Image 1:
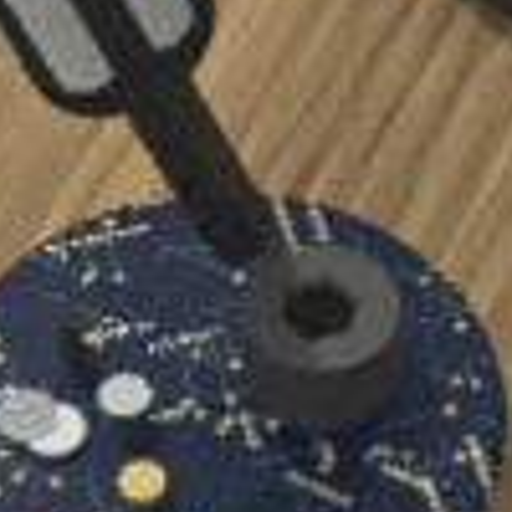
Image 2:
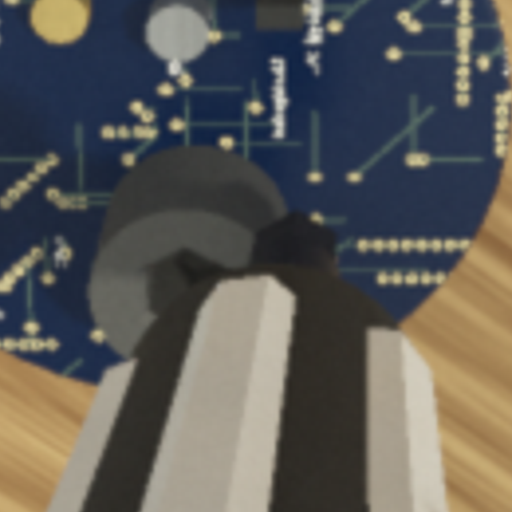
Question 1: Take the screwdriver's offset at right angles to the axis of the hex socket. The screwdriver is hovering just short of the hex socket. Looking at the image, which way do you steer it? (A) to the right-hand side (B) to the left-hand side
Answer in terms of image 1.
A
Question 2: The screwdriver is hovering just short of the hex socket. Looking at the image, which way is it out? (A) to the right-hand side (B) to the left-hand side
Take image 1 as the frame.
B
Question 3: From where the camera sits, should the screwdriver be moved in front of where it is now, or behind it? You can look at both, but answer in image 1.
in front
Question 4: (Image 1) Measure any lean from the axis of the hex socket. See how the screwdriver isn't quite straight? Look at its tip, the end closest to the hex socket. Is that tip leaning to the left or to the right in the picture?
Right
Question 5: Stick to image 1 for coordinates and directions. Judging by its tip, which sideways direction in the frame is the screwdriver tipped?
Right
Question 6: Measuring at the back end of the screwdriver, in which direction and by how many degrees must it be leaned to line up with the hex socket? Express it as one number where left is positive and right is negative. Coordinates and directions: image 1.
-18°
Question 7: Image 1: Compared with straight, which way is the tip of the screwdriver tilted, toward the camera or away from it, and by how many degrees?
Away from the camera, 5°
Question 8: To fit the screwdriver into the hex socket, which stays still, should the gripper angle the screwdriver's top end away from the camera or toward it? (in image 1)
Angle the top end 5 degrees away from the camera.
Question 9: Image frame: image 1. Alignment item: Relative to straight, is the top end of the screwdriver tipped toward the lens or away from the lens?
The top end is tipped 5° toward the lens.
